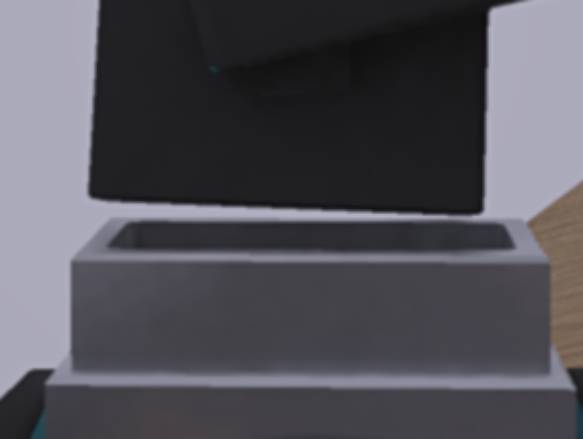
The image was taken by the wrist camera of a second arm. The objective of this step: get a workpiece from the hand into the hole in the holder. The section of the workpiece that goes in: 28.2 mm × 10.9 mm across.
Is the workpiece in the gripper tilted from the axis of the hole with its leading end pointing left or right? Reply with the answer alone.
left

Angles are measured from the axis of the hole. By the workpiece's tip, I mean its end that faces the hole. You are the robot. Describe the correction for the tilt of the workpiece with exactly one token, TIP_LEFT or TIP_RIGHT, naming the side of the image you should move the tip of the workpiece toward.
TIP_RIGHT

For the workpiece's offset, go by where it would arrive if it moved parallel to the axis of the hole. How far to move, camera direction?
2.1 mm toward the camera.

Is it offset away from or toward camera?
Away

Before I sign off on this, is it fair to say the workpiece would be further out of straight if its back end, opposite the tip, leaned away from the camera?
Yes

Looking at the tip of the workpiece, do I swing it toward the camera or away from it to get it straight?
Away
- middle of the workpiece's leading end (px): x=286, y=208
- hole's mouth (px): x=312, y=235
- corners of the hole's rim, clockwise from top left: x=127, y=220, x=503, y=222, x=518, y=251, x=103, y=249
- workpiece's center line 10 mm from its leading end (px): x=292, y=73
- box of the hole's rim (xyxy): [103, 220, 518, 251]
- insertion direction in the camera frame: [0.00, 1.00, 0.05]
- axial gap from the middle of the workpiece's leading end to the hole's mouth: 1.6 mm
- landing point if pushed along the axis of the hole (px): x=286, y=230
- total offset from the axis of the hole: 2.8 mm
